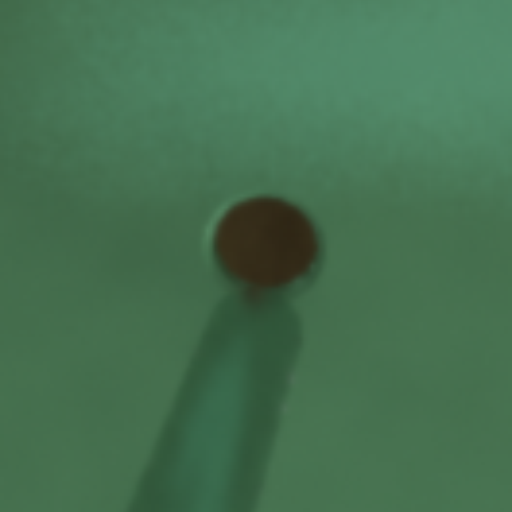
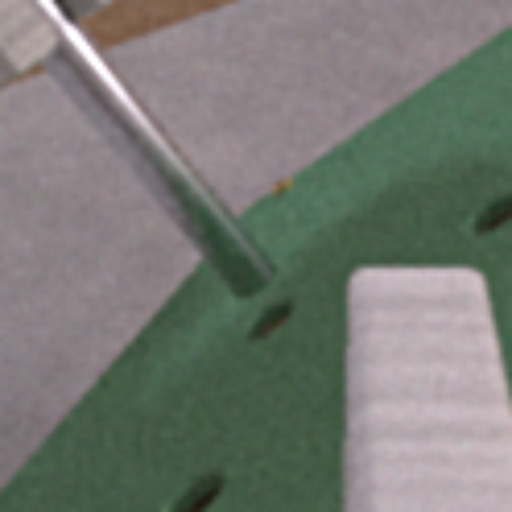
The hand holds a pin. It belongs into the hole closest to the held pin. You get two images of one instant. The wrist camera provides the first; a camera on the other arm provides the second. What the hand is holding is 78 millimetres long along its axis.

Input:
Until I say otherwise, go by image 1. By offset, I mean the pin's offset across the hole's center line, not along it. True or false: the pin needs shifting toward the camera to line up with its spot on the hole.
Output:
True

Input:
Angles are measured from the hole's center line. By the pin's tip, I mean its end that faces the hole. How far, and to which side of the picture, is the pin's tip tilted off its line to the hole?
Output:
2° to the right

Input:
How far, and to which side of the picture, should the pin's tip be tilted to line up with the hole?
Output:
2° to the left
